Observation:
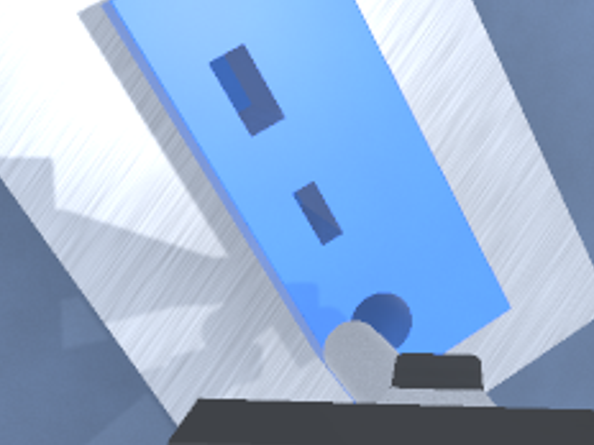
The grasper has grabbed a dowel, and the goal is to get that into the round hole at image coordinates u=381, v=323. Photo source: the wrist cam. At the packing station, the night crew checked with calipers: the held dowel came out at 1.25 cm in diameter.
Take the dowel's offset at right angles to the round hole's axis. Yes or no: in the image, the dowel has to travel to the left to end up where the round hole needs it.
No
